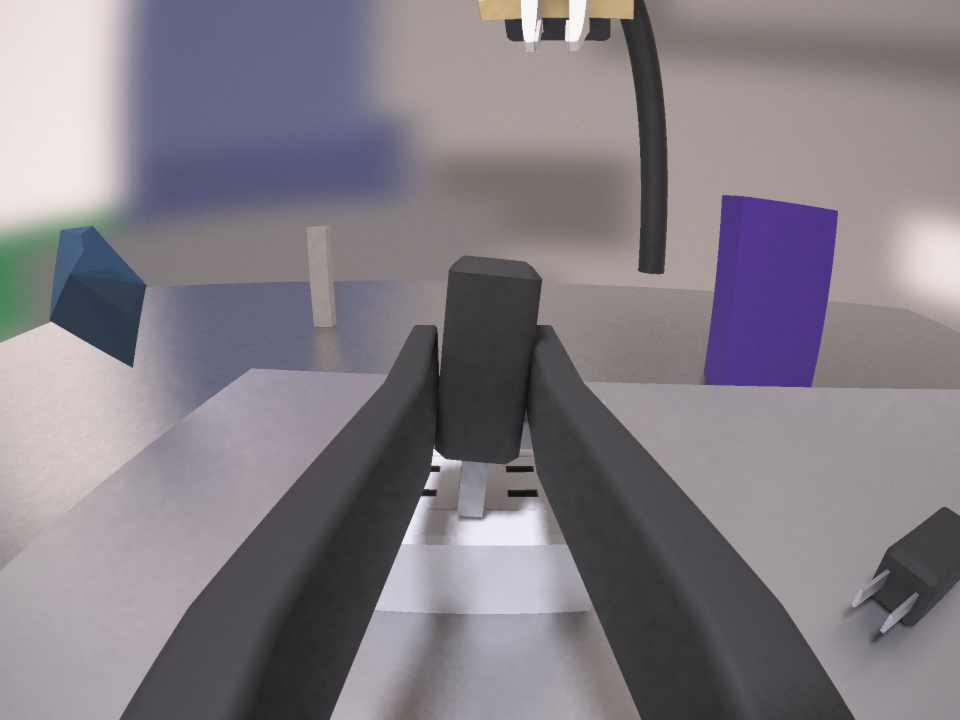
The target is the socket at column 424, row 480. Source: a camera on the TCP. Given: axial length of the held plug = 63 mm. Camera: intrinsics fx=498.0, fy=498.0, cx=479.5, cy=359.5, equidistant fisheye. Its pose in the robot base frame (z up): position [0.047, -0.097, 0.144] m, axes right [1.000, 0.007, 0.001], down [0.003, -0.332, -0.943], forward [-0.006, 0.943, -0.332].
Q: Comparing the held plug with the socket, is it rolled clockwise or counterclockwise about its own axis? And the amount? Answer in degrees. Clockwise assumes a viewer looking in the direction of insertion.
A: 0°

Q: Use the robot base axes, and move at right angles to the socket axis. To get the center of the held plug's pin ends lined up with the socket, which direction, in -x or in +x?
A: -x

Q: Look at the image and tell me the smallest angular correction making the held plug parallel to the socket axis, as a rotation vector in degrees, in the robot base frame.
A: [4, -6, 0]

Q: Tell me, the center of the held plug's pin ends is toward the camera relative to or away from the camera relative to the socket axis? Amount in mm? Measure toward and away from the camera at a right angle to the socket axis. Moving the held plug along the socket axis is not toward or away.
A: 13 mm toward

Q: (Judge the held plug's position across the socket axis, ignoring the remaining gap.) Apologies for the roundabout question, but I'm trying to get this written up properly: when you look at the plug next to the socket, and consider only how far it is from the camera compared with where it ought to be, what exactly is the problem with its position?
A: It's too close to the camera

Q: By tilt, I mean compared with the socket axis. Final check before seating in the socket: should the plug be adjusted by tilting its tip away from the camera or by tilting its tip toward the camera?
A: It should be adjusted by tilting its tip 4° away from the camera.

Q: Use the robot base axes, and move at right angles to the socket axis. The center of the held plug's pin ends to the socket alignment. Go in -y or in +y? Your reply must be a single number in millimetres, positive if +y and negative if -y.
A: 12

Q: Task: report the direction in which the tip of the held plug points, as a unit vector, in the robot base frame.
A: [-0.10, -0.07, -0.99]

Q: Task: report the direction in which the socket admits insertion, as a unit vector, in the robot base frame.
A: [0.00, 0.00, -1.00]

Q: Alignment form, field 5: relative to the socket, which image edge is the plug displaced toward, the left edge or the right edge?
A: Right edge

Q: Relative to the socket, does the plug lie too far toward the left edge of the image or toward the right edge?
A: It lies too far toward the right edge.
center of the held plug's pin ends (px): [470, 502]
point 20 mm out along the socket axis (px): [420, 417]
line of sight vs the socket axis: 57°

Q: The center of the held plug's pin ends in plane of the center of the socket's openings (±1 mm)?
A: yes
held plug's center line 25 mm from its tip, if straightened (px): [469, 418]
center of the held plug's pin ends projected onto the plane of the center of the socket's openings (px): [470, 505]
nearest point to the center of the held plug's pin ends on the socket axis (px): [423, 477]
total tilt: 7°
